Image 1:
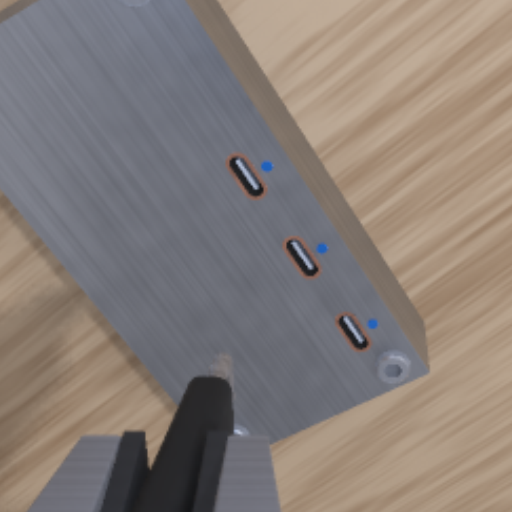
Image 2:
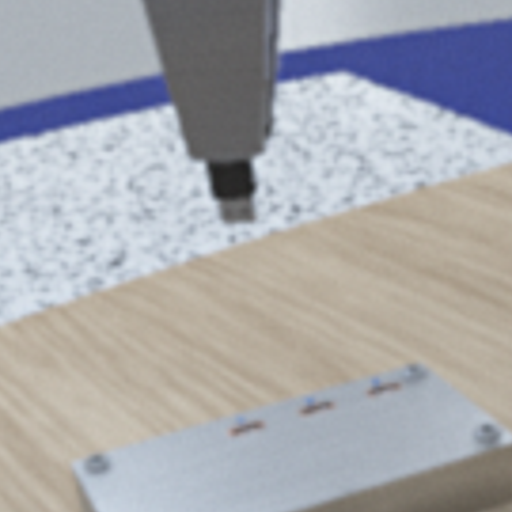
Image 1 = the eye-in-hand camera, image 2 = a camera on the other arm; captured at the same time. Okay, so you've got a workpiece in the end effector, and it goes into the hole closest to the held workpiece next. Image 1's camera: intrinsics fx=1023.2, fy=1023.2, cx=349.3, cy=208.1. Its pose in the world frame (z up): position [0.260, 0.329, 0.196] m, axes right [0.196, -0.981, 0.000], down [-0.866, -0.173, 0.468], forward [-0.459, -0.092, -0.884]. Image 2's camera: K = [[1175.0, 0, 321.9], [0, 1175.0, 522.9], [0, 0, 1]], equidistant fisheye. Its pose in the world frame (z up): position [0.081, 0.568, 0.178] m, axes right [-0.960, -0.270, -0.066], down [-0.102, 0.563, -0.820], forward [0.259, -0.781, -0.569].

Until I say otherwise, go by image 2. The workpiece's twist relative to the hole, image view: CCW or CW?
CW

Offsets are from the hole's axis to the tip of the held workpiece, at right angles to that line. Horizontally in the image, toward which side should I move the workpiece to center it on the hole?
The left.

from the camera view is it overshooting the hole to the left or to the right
to the right

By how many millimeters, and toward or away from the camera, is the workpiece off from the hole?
1.1 mm away from the camera.

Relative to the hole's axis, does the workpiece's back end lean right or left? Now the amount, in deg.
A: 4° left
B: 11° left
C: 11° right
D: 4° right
A

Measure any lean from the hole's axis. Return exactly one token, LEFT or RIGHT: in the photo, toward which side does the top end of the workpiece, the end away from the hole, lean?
LEFT

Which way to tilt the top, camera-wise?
Away from the camera.

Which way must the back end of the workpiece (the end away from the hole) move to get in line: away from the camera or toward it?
Away from the camera
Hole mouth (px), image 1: (246, 176)
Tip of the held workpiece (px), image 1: (224, 377)
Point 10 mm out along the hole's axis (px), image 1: (241, 202)
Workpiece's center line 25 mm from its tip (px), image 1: (174, 505)
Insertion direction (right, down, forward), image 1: [0.00, -0.47, 0.88]
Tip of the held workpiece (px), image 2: (239, 222)
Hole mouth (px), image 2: (247, 428)
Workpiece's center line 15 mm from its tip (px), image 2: (228, 163)
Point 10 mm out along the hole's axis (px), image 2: (243, 393)
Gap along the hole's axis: 53.9 mm
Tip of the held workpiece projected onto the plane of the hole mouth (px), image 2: (261, 424)
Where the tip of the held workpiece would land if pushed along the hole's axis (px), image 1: (257, 193)
